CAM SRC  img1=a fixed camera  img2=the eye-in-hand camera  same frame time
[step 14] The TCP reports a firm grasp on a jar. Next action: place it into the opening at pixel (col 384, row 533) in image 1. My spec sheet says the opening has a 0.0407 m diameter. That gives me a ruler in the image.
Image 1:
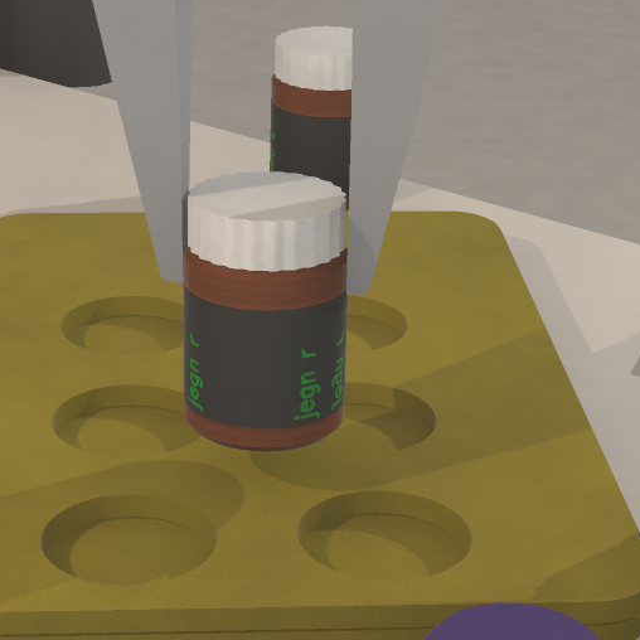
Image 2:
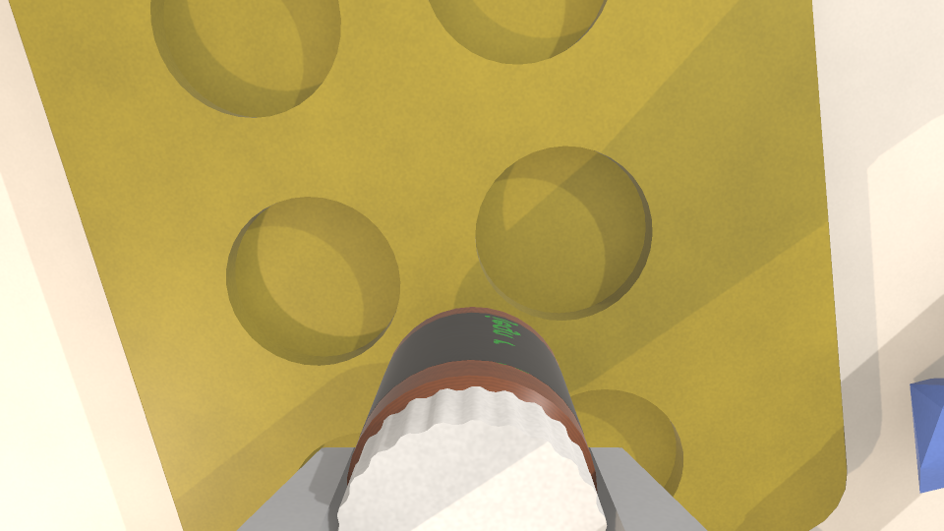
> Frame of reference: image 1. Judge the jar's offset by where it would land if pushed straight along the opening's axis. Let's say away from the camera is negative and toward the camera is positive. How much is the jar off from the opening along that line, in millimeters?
-28.8 mm
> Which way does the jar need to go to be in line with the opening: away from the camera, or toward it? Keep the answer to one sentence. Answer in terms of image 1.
It needs to go toward the camera.
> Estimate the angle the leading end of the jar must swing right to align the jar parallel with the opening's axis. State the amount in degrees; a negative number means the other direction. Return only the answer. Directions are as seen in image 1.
0
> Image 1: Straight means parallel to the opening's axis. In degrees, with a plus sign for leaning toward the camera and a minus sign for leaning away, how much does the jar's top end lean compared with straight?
-2°
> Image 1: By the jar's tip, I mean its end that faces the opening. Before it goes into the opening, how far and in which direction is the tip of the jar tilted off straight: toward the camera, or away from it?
2° toward the camera
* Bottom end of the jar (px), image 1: (263, 419)
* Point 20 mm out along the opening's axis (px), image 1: (387, 457)
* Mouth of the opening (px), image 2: (601, 465)
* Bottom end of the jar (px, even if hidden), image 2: (473, 390)
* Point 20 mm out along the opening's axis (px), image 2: (619, 512)
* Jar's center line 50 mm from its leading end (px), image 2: (471, 517)
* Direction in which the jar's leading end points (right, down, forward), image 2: [0.01, -0.19, 0.98]
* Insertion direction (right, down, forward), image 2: [0.00, -0.22, 0.97]
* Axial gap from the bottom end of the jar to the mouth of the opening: 13.7 mm
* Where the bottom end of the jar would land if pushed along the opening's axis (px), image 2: (473, 367)
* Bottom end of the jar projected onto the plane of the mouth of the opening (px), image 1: (262, 469)
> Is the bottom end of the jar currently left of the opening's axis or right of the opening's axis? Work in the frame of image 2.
Left
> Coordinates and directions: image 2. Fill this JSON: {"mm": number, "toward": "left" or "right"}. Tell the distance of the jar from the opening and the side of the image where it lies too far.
{"mm": 25.5, "toward": "left"}
